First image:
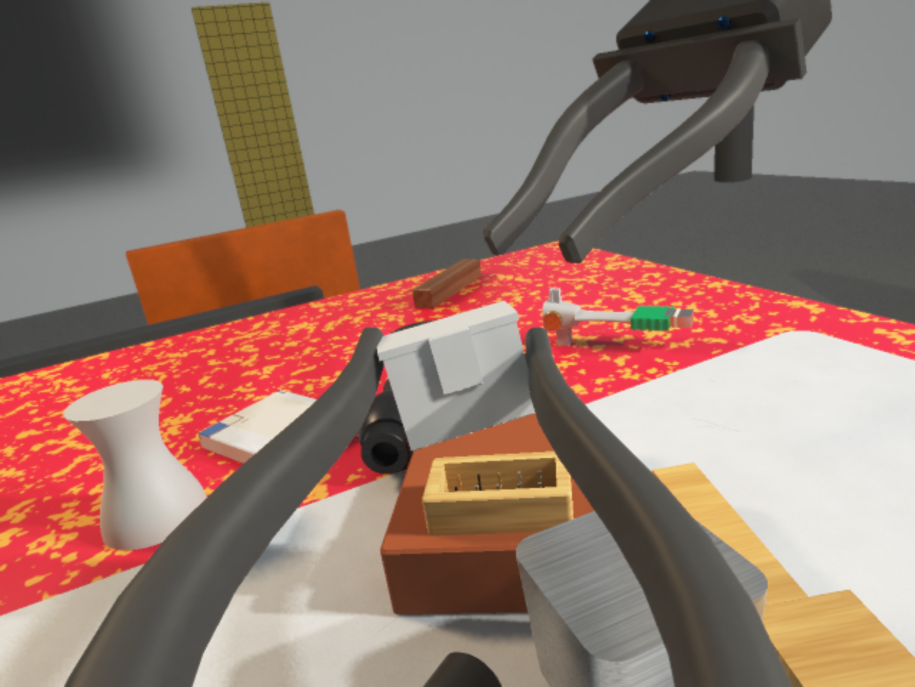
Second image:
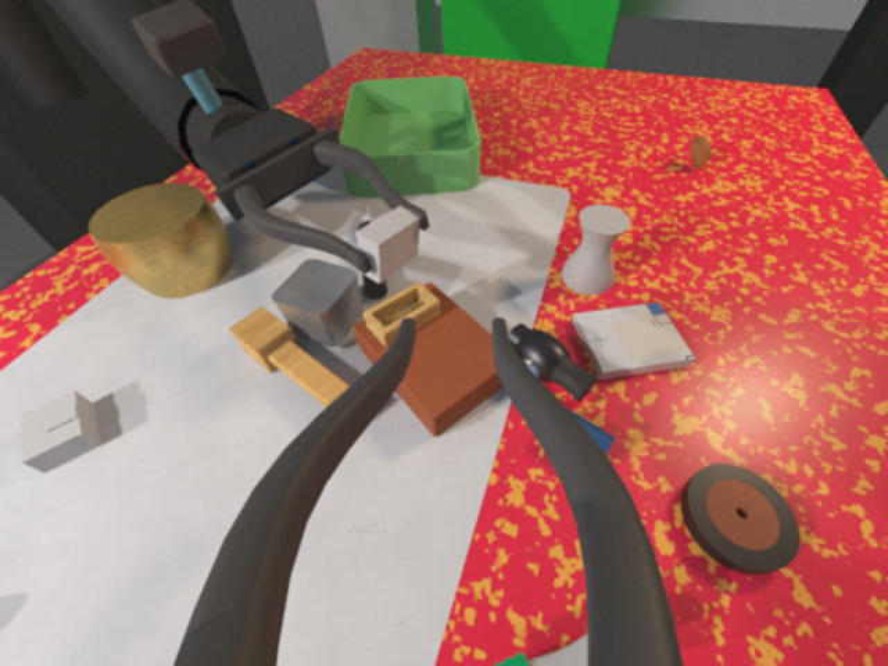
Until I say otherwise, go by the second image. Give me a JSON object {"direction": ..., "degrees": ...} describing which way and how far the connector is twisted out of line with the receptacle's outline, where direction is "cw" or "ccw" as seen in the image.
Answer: {"direction": "ccw", "degrees": 16}
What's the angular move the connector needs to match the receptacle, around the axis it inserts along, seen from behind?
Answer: 16 degrees clockwise
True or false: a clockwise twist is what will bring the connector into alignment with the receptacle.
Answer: True
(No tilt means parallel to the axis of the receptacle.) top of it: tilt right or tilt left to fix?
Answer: left
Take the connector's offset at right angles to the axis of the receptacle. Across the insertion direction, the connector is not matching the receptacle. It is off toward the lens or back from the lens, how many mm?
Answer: Back from the lens, 12 mm.
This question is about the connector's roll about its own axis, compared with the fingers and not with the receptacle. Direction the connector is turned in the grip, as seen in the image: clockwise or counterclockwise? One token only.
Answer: counterclockwise
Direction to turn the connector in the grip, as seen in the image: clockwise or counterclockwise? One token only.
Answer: clockwise
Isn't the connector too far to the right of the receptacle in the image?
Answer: No
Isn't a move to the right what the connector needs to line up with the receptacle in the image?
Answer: Yes
